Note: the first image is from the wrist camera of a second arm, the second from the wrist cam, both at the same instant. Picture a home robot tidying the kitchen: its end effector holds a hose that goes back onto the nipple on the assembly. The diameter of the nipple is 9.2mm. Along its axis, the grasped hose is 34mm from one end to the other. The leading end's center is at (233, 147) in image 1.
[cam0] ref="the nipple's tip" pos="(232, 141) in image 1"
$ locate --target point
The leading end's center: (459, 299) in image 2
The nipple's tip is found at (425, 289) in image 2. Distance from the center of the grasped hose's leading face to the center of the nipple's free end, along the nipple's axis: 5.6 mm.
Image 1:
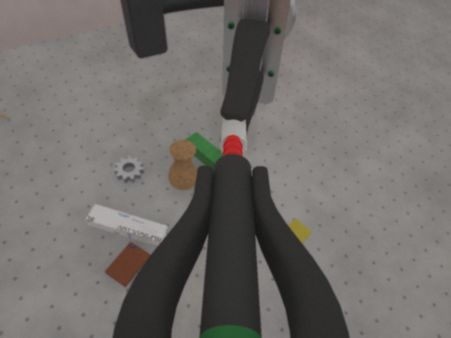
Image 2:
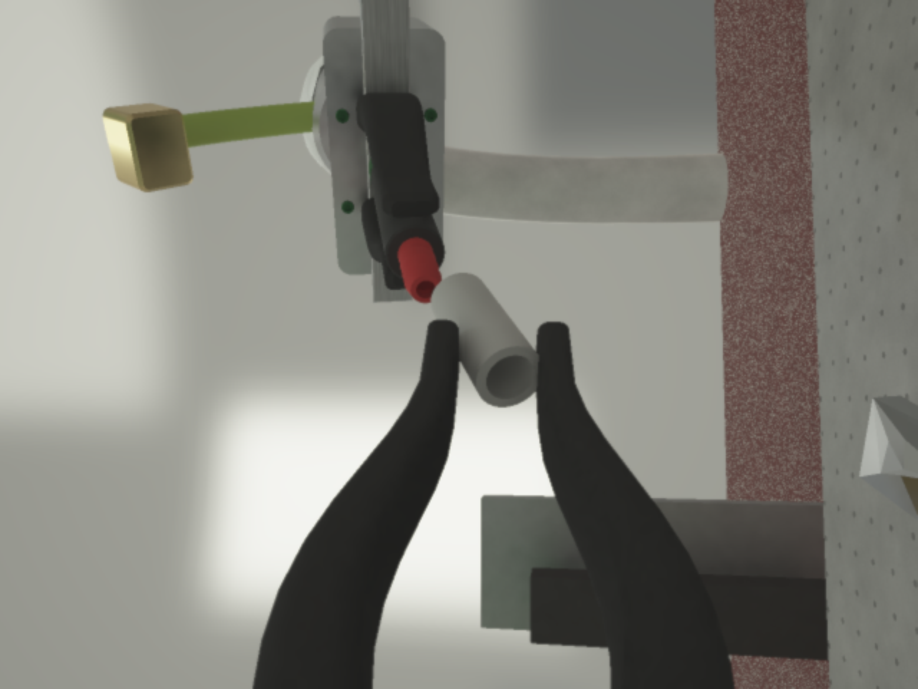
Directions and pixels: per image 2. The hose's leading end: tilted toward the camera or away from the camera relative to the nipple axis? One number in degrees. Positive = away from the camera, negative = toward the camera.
-3
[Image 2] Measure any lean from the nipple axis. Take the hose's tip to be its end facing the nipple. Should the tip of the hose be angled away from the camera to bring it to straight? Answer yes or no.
yes
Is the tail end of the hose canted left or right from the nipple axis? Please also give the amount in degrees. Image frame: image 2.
6° right
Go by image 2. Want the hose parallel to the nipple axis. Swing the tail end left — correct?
Yes
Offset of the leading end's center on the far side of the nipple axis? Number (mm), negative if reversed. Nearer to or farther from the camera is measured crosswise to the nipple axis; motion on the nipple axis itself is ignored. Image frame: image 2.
2.4
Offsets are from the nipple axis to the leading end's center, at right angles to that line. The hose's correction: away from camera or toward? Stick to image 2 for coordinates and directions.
Toward the camera.
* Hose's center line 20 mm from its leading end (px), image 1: (233, 131)
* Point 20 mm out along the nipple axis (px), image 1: (233, 121)
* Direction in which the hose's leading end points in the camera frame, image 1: [-0.04, 0.51, -0.86]
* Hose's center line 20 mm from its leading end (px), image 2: (486, 341)
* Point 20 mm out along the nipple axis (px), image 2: (437, 329)
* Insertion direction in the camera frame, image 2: [-0.16, -0.50, 0.85]
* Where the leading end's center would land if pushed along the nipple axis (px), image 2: (455, 289)
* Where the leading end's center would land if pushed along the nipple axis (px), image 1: (233, 153)
